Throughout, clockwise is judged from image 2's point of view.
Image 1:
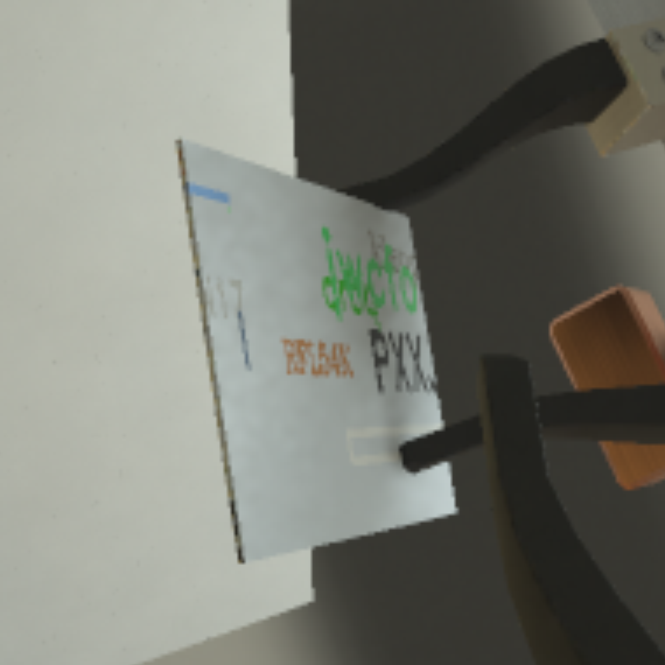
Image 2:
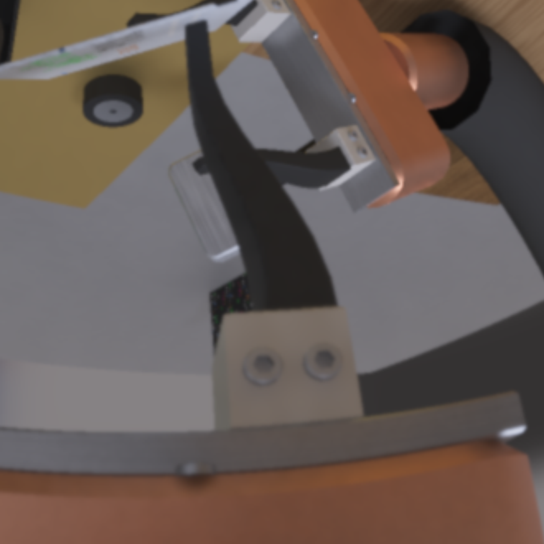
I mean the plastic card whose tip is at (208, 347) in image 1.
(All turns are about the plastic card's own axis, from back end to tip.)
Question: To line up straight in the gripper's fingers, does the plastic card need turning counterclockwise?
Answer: no
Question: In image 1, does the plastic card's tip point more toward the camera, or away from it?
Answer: toward
